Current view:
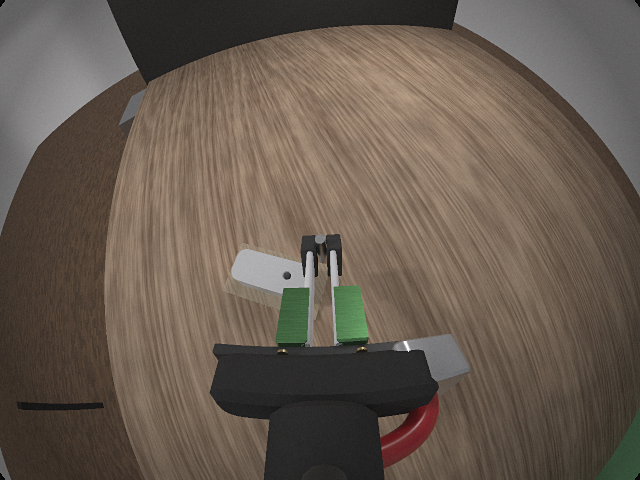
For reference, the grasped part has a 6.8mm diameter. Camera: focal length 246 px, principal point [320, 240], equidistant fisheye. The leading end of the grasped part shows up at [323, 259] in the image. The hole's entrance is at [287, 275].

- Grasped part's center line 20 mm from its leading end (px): [322, 250]
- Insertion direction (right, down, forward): [0.04, 0.43, 0.90]
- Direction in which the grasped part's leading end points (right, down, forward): [0.07, 0.40, 0.91]
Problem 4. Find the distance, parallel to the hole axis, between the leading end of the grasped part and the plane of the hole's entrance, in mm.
Unclear from this far: probably 10 to 33 mm. A closer look would help.
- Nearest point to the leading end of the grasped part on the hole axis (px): [283, 269]
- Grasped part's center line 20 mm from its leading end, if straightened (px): [322, 249]
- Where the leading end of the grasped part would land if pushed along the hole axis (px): [324, 266]
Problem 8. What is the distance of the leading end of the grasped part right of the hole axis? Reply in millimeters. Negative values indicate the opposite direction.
33.5
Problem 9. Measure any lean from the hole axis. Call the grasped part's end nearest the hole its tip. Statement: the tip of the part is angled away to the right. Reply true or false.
true
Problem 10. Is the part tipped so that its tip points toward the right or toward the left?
Its tip points toward the right.
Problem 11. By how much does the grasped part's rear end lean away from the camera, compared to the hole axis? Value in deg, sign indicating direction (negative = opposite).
-1
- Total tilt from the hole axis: 2 degrees
